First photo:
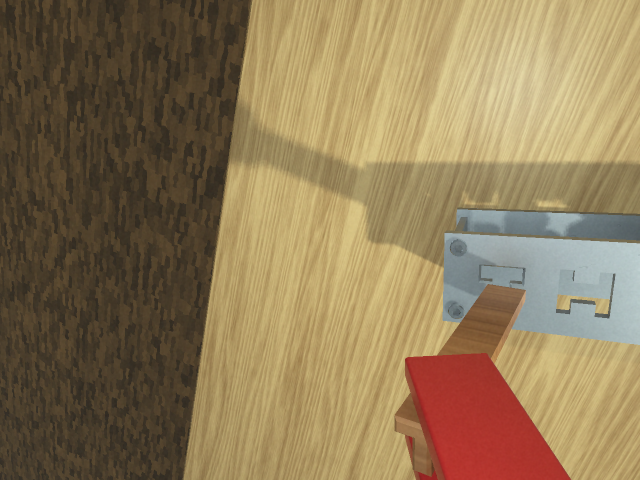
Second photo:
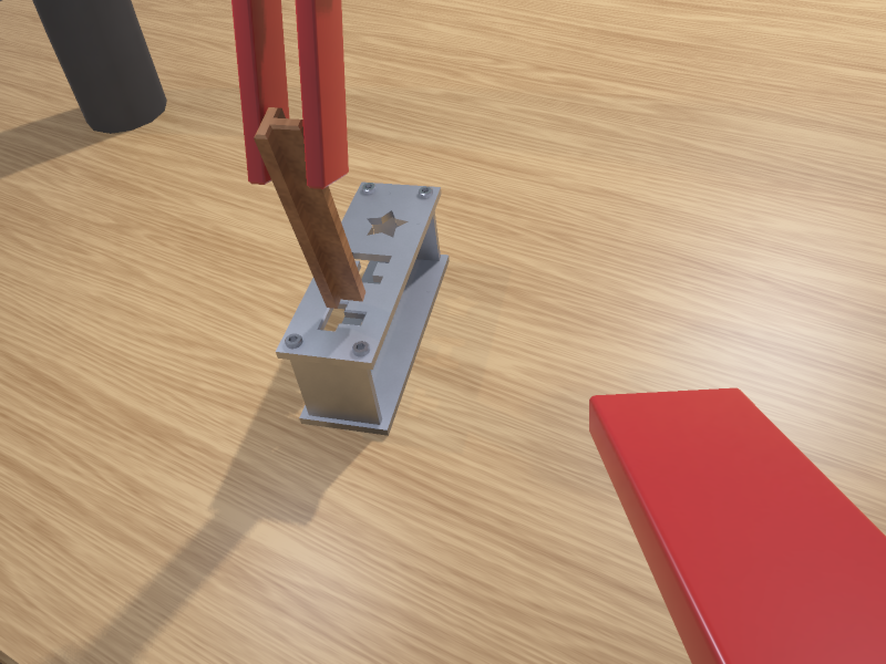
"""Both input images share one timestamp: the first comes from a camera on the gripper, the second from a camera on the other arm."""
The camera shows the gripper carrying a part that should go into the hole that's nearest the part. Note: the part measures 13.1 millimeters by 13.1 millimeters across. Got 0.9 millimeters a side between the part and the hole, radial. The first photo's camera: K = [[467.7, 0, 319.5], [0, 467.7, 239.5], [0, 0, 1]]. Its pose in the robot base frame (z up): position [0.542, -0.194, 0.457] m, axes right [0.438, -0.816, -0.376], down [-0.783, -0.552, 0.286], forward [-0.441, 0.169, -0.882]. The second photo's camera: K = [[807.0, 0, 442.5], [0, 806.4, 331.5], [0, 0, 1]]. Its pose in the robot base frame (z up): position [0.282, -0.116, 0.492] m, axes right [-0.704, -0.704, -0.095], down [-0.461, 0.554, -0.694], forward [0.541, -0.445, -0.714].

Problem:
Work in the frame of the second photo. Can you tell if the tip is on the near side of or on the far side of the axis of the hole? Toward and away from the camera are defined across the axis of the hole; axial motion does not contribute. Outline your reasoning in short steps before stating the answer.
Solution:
The second photo: tip at (348, 296), hole at (344, 316)
The first photo: tip at (505, 302), hole at (500, 286)
Let g be the gap along the axis, d the offset away from the second photo's camera, and s the offset to the right in the second photo
s ≈ 3.5 mm
In the second photo it looks 7.0 mm out along the axis: 0.73 g + 0.68 d - 0.01 s = 7.0
In the first photo it looks 2.3 mm across the axis (right is positive): 0.87 d + 0.49 s = 2.3
Solving: g = 9.0 mm, d = 0.7 mm
So: far side
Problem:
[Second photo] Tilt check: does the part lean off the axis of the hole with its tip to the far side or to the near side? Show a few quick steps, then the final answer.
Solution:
If it were straight, the part would be seen about 48° from end-on
It's seen about 39° from end-on
Its back end leans 48 - 39 = 9° to the near side, so its tip points to the far side
So: far side
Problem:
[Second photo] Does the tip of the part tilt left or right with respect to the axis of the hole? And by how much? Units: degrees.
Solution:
5° right
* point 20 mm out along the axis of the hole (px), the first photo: (498, 307)
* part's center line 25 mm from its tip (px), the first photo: (489, 332)
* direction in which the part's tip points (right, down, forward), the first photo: [0.54, -0.27, 0.80]
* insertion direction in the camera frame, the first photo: [0.38, -0.29, 0.88]
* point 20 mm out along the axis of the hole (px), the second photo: (334, 278)
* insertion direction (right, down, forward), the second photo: [0.09, 0.69, 0.71]
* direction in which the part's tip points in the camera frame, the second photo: [0.13, 0.55, 0.82]
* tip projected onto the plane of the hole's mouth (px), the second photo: (352, 313)
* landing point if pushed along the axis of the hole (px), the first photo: (506, 293)
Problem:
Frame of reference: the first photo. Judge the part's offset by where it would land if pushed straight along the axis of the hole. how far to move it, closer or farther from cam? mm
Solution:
closer, 2.7 mm
